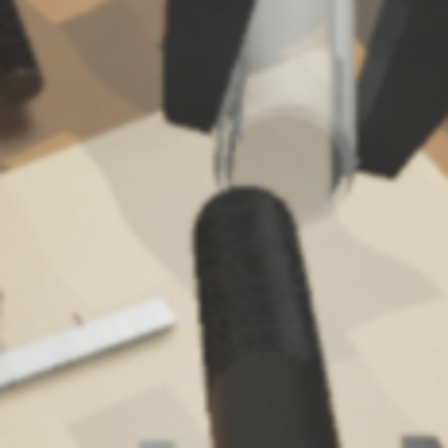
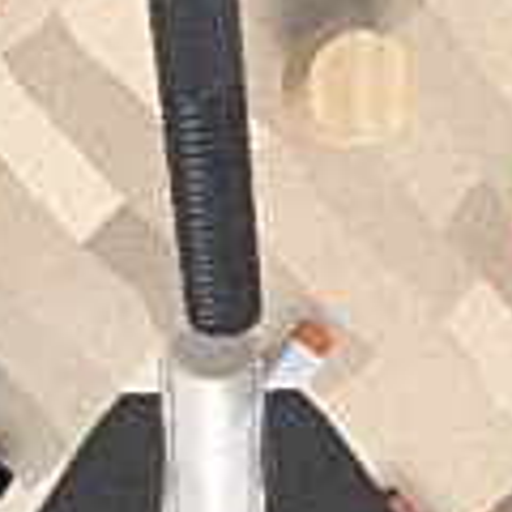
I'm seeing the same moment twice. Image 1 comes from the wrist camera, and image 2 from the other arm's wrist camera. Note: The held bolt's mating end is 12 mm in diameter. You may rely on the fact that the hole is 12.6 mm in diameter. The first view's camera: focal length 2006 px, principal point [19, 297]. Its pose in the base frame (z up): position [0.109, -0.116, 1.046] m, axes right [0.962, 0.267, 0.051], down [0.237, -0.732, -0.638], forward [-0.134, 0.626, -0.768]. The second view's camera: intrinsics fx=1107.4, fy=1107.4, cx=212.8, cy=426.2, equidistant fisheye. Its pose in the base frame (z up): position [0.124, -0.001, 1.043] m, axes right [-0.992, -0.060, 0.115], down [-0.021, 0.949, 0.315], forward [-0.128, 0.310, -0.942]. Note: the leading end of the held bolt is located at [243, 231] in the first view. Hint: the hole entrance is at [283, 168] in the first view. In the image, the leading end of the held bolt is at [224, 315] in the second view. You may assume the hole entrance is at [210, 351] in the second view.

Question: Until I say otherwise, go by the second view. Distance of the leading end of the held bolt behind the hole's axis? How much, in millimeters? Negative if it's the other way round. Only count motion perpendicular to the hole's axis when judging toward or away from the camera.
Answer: 8

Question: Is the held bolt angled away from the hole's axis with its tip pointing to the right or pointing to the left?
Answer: Right

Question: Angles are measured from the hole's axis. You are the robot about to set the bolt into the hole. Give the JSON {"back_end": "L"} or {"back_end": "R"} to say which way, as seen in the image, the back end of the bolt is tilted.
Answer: {"back_end": "L"}

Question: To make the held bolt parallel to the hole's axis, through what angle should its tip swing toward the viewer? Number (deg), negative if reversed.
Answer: 6
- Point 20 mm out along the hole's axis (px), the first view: [280, 259]
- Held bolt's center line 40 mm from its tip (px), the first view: [269, 408]
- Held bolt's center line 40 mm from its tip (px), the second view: [200, 74]
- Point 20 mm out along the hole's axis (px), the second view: [208, 228]
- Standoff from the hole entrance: 1 mm
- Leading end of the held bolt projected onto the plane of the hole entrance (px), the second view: [224, 321]
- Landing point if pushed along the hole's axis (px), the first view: [244, 226]

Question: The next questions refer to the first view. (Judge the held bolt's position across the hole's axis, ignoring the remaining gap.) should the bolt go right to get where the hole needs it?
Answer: yes

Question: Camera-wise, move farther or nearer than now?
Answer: Nearer
